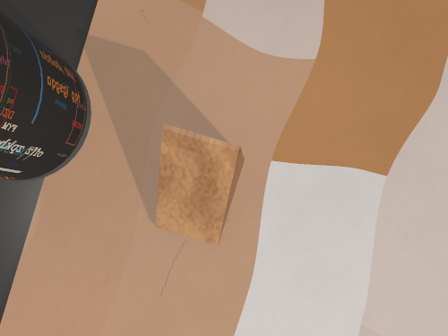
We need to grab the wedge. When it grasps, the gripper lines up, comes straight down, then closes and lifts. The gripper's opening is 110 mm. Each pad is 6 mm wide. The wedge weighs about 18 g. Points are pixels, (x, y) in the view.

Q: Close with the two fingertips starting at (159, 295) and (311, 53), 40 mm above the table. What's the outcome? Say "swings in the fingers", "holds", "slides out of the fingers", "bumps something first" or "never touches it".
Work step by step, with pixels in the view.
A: Way in: clear.
Between the pads: nothing. They close 4 mm short of it.
Answer: never touches it
